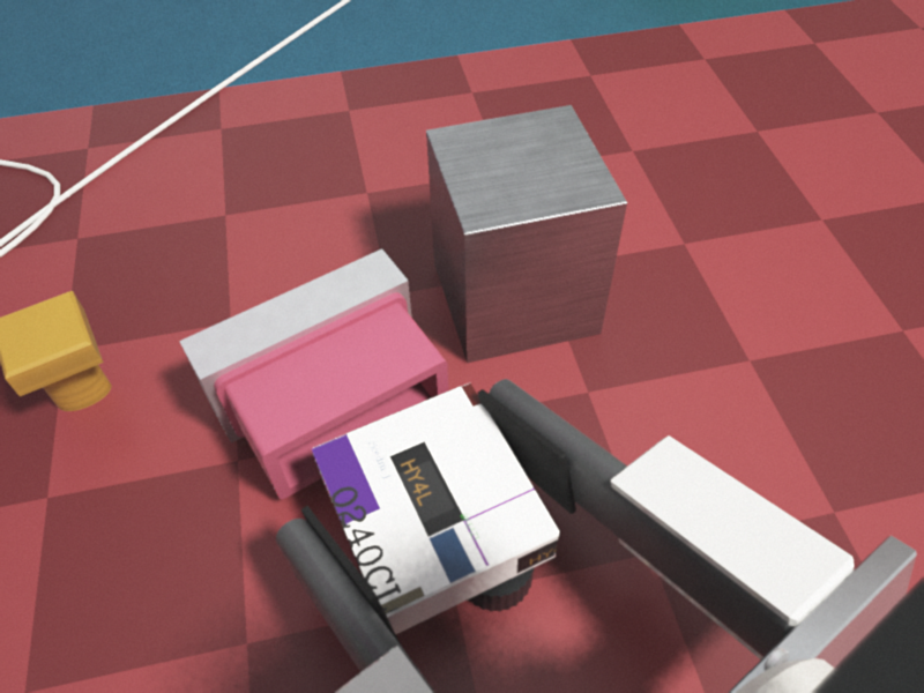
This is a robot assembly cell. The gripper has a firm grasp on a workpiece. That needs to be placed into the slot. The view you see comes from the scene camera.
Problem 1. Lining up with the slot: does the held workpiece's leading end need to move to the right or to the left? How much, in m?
Left, 0.0078 m

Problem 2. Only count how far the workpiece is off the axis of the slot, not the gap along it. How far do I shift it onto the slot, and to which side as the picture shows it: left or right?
7.8 mm to the left

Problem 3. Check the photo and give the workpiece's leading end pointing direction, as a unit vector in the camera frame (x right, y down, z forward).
[-0.43, -0.71, 0.56]

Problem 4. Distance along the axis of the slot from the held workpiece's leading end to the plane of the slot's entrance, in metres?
0.0071 m

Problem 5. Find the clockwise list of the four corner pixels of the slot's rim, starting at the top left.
(277, 457), (436, 372), (438, 407), (289, 488)

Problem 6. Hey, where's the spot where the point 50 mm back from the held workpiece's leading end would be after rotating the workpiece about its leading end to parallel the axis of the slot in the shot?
(495, 571)

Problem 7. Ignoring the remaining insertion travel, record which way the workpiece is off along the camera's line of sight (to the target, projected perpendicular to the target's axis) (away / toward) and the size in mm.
Toward, 3.4 mm

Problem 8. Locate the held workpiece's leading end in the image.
(395, 427)

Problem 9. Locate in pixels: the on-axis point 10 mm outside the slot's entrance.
(380, 455)

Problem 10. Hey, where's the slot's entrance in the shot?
(363, 430)
